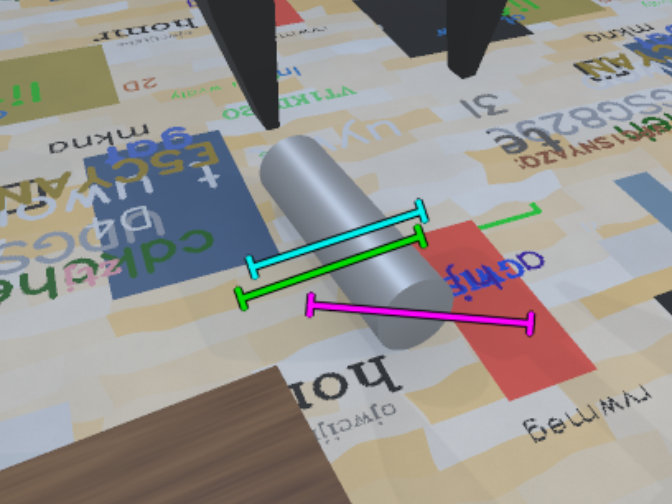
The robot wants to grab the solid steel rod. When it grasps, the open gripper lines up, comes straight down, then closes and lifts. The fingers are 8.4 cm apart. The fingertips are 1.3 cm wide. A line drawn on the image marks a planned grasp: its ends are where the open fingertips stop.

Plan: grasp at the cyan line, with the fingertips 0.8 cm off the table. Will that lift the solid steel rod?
Yes
